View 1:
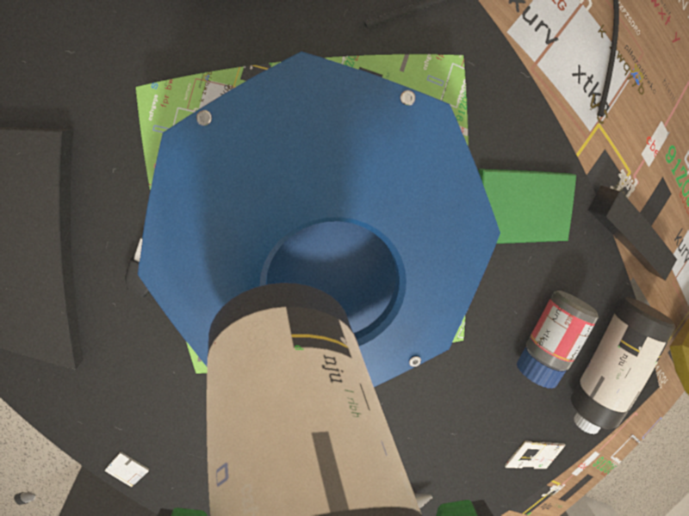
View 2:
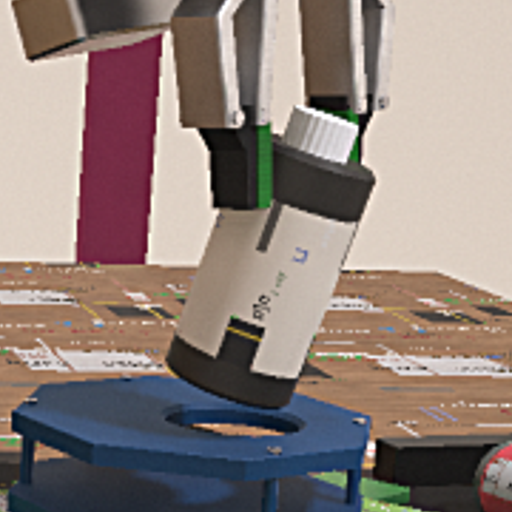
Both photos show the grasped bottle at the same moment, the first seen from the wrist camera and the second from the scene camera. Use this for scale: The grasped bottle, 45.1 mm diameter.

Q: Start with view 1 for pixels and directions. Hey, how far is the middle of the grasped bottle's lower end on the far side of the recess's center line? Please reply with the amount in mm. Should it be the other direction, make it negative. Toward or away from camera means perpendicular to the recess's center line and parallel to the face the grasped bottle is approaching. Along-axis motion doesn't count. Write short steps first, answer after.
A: View 1: leading end at (279, 335), recess at (334, 289)
View 2: leading end at (225, 385), recess at (232, 418)
Let g be the gap along the axis, d the offset away from view 1's camera, and s the offset to the right in view 1
s ≈ -19.4 mm
In view 1 it looks 10.7 mm out along the axis: 0.42 g + 0.89 d + 0.15 s = 10.7
In view 2 it looks 11.1 mm out along the axis: 0.98 g - 0.11 d + 0.18 s = 11.1
Solving: g = 15.8 mm, d = 7.8 mm
So: 7.8
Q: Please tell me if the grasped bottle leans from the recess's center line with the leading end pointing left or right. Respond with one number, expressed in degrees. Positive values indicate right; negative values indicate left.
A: -7
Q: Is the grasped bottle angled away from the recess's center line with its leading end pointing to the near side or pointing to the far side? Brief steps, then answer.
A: If it were straight, the grasped bottle would be seen about 31° from end-on
It's seen about 45° from end-on
Its back end leans 45 - 31 = 14° to the far side, so its leading end points to the near side
So: near side
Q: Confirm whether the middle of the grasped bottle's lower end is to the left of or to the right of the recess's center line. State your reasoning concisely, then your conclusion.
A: Leading end at (279, 335), recess at (334, 289)
Gap along the axis ≈ 15.9 mm
Pushed straight in, it lands at (280, 312)
Its miss has a component of 55.0 px left
Scale that way ≈ 2.84 px/mm
Offset = 55.0 / 2.84 = 19.4 mm
So: left
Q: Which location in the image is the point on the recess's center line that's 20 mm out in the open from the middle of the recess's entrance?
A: (340, 316)
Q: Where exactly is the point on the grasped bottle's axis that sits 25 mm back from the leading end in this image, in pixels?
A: (289, 398)
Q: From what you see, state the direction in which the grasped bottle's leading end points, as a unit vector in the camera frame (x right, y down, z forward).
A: [-0.23, -0.54, 0.81]
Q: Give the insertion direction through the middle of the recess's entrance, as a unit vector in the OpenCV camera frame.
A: [-0.11, -0.33, 0.94]
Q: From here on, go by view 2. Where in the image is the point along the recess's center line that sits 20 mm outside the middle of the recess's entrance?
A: (237, 363)
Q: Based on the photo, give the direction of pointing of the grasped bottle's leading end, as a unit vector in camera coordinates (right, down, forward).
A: [-0.31, 0.90, 0.30]
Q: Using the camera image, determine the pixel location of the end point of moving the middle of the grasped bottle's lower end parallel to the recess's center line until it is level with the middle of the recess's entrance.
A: (221, 430)
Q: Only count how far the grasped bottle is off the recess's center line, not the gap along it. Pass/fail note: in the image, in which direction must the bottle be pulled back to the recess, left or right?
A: Right
